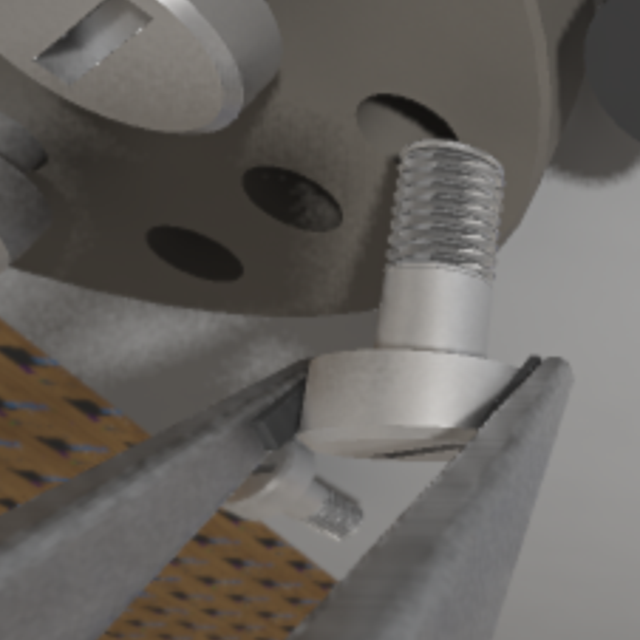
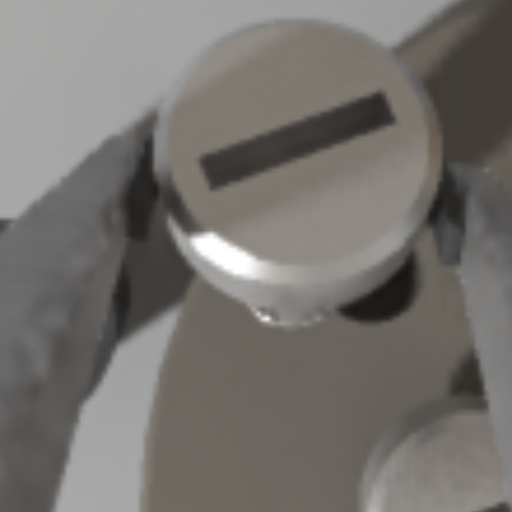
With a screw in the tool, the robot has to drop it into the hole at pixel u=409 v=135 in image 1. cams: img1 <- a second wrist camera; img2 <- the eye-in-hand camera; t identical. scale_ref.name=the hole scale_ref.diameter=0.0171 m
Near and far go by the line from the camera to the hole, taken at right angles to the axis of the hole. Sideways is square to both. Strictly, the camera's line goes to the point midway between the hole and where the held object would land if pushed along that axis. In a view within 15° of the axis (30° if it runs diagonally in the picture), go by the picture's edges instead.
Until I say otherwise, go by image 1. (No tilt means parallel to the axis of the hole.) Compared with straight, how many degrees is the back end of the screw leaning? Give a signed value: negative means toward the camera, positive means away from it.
+15°
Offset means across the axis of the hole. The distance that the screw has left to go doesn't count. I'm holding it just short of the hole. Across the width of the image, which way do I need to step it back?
To the left.
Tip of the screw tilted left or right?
Left
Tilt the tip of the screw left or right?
Right
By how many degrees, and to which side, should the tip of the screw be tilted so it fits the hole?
18° to the right
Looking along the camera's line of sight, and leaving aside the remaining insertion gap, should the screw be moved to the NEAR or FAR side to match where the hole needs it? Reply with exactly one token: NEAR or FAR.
FAR
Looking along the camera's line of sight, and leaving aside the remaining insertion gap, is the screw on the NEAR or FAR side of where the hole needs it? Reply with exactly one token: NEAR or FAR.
NEAR
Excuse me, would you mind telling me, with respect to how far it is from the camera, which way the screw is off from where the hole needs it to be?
Too near the camera
